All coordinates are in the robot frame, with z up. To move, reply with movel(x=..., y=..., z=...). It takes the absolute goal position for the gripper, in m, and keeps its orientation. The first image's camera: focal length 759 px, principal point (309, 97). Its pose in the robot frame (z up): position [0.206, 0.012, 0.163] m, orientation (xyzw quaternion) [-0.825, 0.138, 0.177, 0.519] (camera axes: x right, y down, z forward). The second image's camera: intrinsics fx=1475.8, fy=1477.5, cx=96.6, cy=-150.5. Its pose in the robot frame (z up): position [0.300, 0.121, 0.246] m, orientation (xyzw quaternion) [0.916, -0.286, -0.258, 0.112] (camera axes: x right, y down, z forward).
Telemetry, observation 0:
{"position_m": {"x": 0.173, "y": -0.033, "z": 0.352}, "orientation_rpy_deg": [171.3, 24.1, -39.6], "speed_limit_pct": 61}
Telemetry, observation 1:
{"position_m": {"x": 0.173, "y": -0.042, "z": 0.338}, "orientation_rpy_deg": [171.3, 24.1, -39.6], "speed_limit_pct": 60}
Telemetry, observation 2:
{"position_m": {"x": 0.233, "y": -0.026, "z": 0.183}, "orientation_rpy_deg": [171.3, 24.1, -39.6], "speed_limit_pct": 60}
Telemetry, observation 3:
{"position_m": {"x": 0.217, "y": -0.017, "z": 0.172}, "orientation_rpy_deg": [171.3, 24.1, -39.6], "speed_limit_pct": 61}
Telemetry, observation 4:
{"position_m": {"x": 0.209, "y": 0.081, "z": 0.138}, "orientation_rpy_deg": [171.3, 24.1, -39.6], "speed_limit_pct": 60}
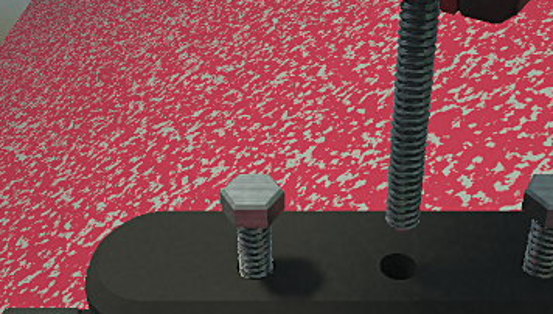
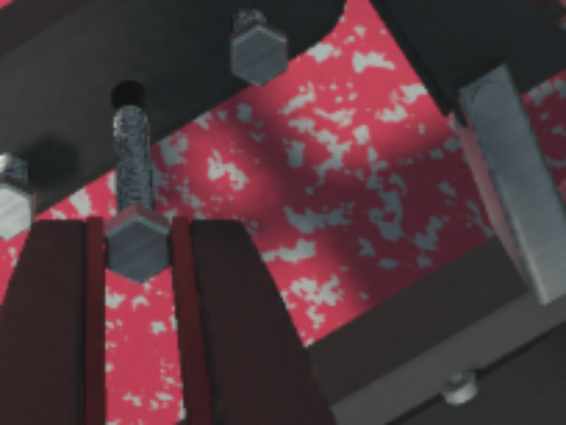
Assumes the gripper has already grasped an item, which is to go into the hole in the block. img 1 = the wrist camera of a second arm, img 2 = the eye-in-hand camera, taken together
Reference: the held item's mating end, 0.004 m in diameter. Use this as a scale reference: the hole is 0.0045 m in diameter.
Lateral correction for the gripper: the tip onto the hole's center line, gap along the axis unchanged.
movel(x=0.209, y=0.081, z=0.138)
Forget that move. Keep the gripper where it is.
movel(x=0.209, y=0.081, z=0.138)
